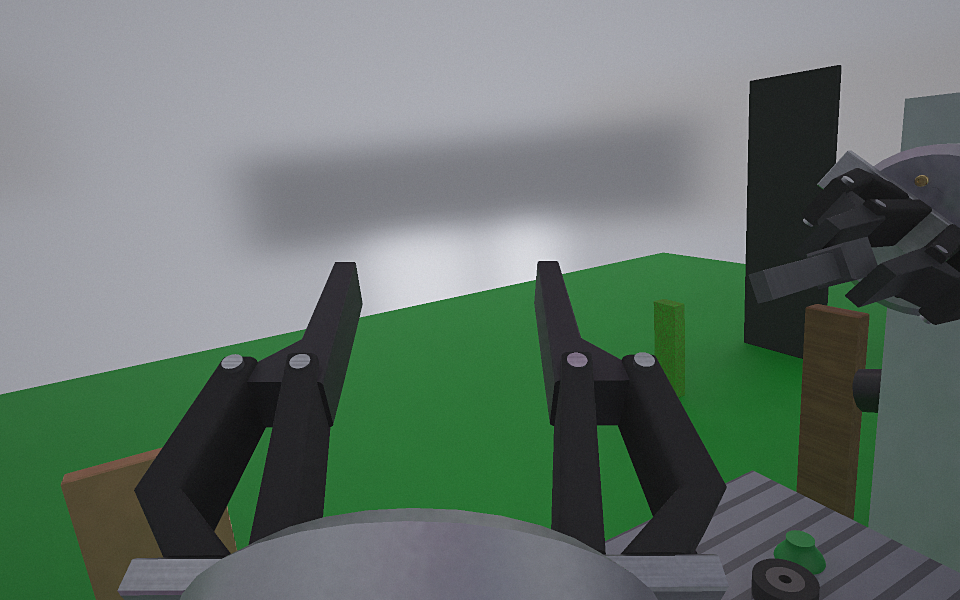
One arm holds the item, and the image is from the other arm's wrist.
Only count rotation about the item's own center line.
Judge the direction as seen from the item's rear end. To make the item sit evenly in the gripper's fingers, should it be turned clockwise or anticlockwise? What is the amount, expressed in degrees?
29° clockwise

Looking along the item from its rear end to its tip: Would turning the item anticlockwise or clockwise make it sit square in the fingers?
clockwise
